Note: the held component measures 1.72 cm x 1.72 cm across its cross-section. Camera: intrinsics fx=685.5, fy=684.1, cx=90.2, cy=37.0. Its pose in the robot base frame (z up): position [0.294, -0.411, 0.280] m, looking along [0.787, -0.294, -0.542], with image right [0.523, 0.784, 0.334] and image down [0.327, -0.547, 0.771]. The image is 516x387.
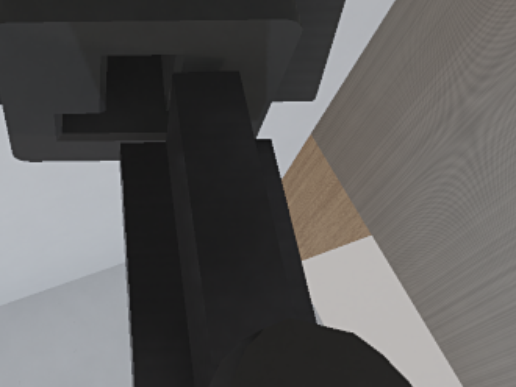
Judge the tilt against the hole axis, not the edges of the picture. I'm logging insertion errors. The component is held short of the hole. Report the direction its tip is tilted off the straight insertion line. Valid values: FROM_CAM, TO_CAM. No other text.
FROM_CAM
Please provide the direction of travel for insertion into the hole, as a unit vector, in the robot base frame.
[0.18, 0.26, -0.95]
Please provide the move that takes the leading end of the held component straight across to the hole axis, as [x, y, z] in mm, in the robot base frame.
[-3.4, -5.2, -2.1]
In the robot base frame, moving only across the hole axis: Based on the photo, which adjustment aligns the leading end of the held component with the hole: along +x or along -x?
-x
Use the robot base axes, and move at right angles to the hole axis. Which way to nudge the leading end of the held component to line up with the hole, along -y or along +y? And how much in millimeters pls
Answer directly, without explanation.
-y, 5 mm
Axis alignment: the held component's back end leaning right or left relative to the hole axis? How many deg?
right, 1°
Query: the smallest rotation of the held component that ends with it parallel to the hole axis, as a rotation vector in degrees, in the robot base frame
[5, 7, 3]
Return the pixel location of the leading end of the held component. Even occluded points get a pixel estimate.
(198, 122)
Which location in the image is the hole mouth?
(137, 102)
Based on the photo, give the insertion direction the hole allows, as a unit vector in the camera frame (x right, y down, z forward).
[-0.02, -0.81, 0.58]
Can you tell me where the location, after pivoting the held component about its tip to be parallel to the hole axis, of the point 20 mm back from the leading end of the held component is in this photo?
(221, 312)
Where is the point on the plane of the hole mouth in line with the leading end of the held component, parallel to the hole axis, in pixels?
(195, 101)
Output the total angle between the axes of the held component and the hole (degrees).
9°
